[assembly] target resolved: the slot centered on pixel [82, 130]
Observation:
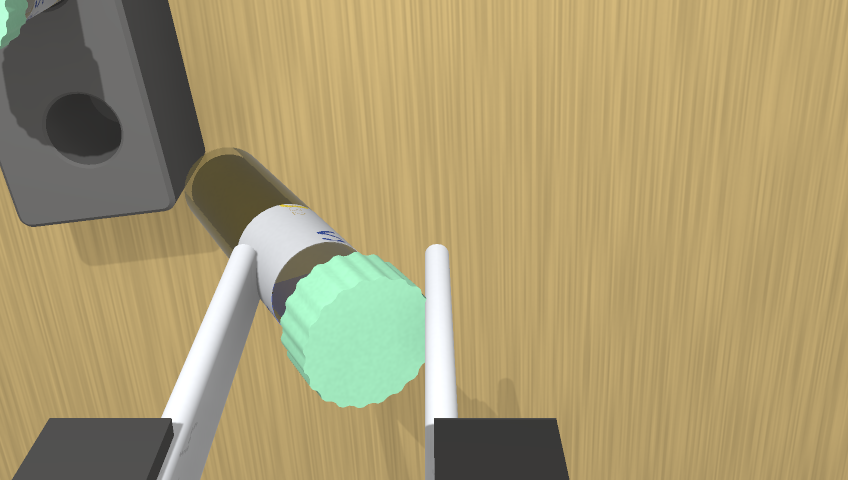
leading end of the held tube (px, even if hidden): (224, 185)
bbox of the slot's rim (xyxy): [44, 94, 120, 165]
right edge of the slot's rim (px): (120, 130)
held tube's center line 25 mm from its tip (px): (263, 227)
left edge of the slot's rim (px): (45, 130)
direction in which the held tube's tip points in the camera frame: [-0.47, -0.37, 0.80]
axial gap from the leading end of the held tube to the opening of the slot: 34.6 mm
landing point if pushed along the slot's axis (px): (251, 130)
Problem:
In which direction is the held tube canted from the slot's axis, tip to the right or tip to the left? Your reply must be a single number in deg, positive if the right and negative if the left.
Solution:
-28
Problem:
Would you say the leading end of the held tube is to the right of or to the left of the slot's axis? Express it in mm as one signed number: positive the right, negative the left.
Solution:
41.4
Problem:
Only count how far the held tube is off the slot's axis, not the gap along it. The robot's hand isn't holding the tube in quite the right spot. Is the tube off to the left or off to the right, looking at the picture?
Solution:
It's off to the right.
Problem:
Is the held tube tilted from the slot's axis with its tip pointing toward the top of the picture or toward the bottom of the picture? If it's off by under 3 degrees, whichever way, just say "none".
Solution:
none
